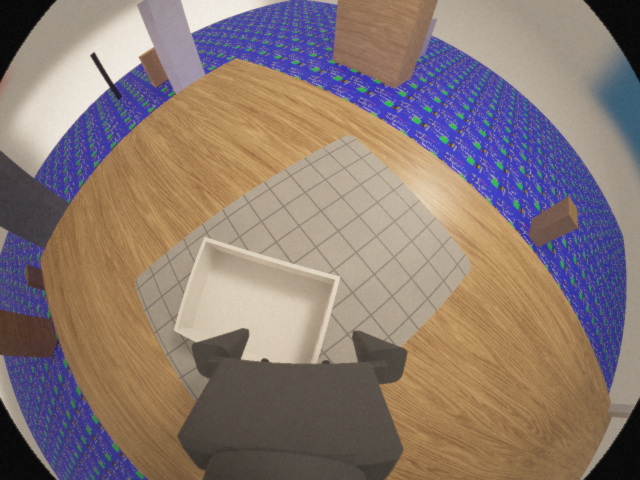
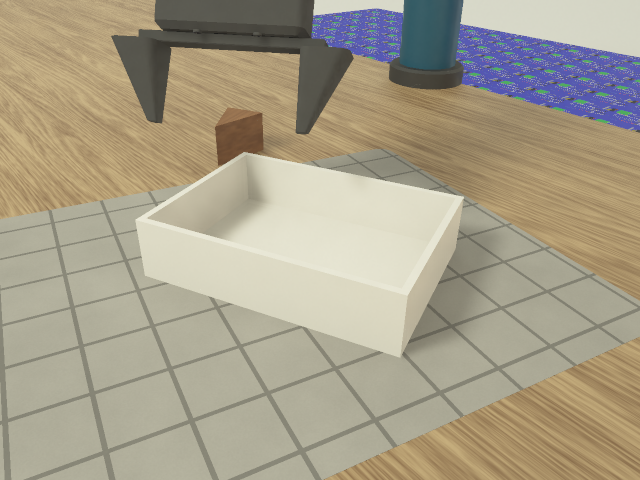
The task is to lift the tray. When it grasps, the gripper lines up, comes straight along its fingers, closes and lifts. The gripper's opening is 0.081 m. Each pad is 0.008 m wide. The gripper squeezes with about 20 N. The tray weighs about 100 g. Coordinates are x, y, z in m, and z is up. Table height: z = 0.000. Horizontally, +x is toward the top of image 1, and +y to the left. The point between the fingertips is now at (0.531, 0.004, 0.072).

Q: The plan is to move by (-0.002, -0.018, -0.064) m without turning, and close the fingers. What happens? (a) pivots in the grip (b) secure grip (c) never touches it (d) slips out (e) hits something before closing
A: b

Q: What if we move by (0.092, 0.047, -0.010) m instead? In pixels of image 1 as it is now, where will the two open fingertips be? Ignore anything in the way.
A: (212, 228) and (295, 228)

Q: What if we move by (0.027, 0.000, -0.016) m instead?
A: (255, 300) and (348, 301)

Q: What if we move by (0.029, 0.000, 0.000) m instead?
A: (250, 296) and (352, 298)

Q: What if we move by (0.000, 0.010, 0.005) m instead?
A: (235, 332) and (340, 335)
